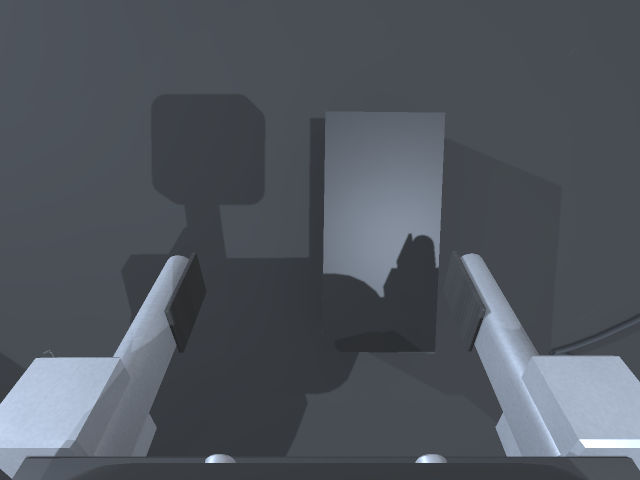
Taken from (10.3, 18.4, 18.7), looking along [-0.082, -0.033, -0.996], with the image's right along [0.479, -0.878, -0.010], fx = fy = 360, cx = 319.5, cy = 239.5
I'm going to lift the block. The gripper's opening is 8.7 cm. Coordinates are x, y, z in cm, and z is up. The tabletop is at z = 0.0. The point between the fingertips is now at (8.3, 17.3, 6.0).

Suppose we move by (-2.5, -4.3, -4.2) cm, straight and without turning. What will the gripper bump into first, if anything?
Nothing

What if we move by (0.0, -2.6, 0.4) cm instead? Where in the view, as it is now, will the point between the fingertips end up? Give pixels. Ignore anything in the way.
(390, 310)

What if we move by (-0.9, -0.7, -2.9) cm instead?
(327, 285)

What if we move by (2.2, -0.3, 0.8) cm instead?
(365, 223)

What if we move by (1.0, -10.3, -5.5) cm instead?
(508, 331)

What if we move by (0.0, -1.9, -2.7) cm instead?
(363, 282)

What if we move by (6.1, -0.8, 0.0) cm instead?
(428, 128)

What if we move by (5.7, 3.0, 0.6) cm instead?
(327, 79)
